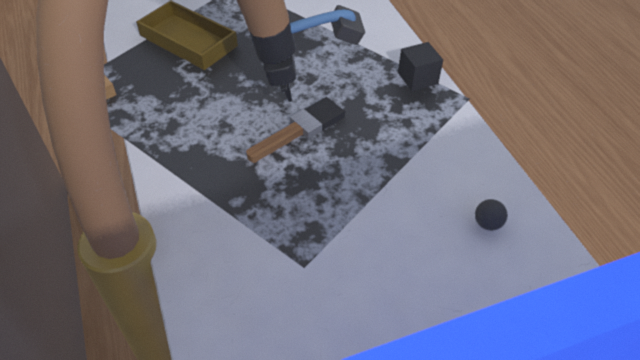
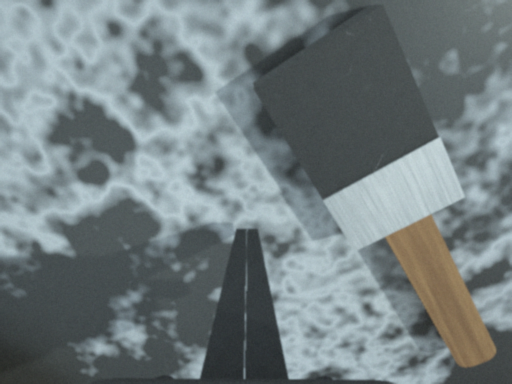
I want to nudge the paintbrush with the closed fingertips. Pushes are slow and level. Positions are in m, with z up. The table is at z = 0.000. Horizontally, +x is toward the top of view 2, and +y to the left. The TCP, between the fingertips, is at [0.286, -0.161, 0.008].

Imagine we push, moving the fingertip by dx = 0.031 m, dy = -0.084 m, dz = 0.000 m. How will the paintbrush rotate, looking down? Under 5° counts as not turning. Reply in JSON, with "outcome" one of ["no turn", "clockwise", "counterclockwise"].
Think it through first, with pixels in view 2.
The push goes from [246, 233] to [486, 156].
In view 2, it goes mostly right.
The center of mass is at [396, 208].
The push's line passes above the center of mass.
Pushing right, above the center of mass, turns it clockwise.
Answer: {"outcome": "clockwise"}
